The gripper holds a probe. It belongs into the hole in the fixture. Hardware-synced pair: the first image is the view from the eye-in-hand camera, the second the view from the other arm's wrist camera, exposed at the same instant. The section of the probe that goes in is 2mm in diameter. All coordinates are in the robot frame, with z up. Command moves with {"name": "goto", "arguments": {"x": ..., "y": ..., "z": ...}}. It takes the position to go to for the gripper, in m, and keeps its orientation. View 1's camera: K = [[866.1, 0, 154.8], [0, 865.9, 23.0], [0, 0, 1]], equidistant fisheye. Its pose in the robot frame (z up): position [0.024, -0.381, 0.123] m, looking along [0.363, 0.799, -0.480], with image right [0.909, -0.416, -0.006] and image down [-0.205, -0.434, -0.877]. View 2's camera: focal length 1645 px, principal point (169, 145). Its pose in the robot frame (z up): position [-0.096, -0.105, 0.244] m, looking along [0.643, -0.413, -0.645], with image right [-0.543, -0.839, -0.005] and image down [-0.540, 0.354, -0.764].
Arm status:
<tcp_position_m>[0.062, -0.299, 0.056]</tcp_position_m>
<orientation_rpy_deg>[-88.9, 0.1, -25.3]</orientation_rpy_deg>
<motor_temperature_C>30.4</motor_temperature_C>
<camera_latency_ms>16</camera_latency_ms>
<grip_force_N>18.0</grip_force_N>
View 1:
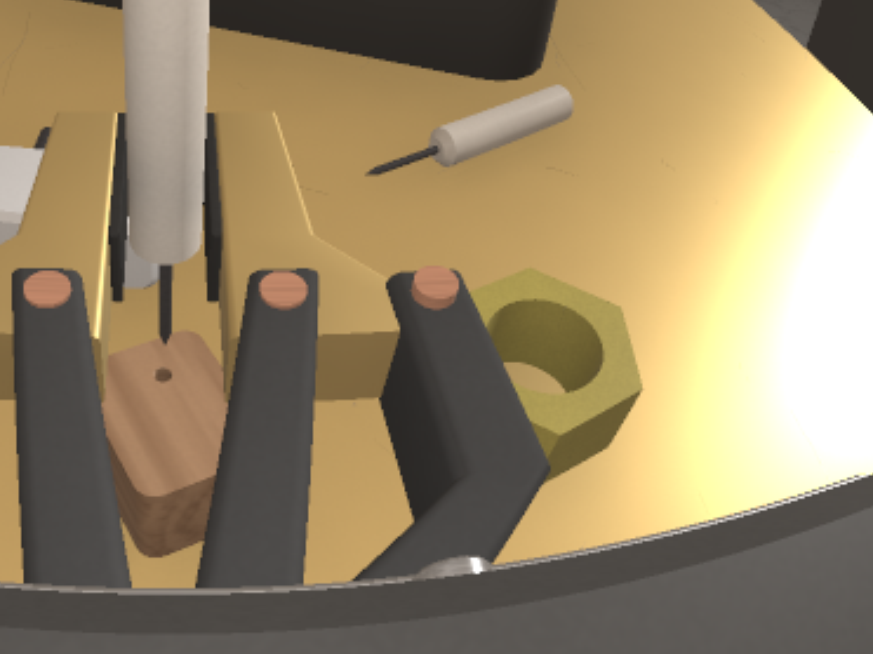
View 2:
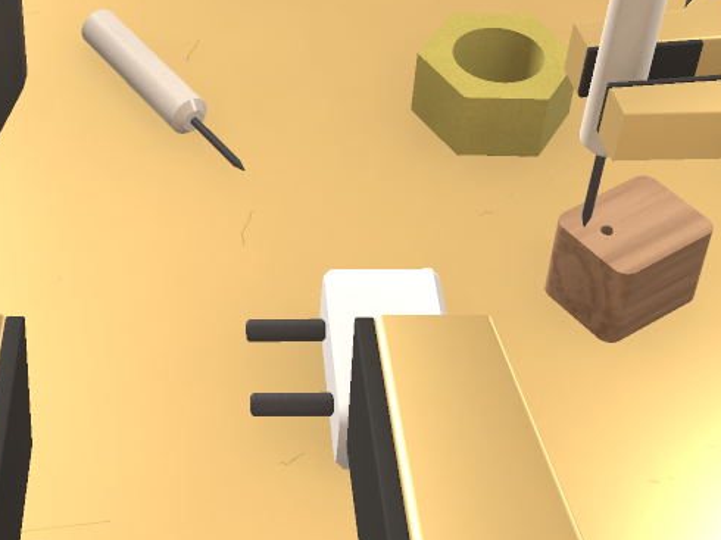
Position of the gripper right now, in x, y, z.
[0.062, -0.299, 0.056]

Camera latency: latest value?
16 ms
